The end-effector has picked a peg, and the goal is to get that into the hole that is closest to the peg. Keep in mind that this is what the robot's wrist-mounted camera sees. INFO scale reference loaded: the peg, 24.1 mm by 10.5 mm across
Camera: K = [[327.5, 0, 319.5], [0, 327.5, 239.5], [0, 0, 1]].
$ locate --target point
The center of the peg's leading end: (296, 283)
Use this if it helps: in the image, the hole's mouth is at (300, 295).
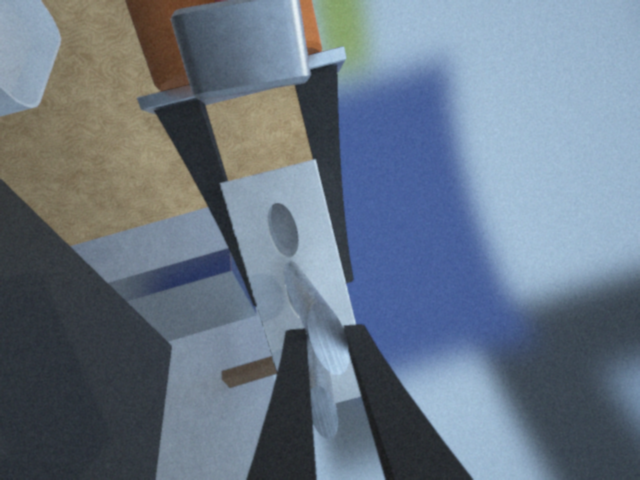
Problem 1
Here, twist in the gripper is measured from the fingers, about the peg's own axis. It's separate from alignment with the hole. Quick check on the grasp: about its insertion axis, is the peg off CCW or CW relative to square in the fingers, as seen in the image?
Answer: CCW
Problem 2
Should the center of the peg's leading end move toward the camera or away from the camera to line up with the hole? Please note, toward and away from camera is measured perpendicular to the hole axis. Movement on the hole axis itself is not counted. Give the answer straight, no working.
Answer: away
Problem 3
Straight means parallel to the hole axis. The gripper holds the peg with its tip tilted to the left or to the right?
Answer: The tip is tilted to the left.
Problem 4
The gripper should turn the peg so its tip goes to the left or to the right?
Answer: So the tip goes to the right.
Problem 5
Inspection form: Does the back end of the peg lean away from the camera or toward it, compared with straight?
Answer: The back end leans 3° toward the camera.
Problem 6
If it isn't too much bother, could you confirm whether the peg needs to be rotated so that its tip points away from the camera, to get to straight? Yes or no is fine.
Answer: No
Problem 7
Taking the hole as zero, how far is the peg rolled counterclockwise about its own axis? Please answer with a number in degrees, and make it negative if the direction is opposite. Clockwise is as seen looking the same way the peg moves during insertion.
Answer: 5
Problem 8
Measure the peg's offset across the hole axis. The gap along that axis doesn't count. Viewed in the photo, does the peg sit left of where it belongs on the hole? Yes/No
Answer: Yes
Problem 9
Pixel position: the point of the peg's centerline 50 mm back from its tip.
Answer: (318, 320)
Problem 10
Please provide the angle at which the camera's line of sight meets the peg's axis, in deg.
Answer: 17°
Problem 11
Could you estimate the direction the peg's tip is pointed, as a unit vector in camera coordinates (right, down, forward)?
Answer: [-0.21, -0.12, 0.97]
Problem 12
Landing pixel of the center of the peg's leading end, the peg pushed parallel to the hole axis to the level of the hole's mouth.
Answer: (296, 281)
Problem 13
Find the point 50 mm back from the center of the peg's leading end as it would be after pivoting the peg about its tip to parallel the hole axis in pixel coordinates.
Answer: (295, 328)
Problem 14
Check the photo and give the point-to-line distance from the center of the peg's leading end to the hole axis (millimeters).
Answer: 7.3 mm
